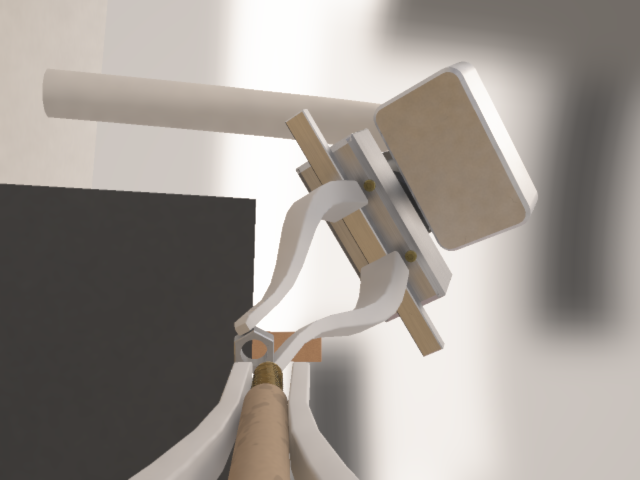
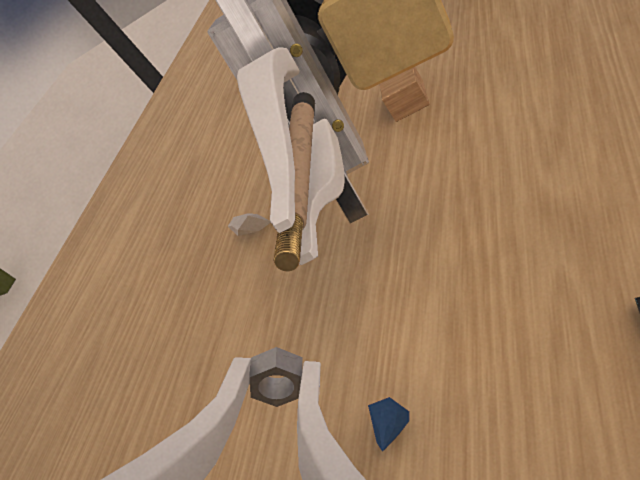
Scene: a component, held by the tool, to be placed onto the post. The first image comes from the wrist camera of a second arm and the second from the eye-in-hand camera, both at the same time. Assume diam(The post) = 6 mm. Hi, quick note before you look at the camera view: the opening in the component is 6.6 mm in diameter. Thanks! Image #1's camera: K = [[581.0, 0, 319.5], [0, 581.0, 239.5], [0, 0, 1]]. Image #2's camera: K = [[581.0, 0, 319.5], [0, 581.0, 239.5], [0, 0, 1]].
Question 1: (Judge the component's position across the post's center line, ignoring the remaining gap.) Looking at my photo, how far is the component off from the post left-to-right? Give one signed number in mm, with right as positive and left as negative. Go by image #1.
-3.7 mm
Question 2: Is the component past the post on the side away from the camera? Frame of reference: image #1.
Yes
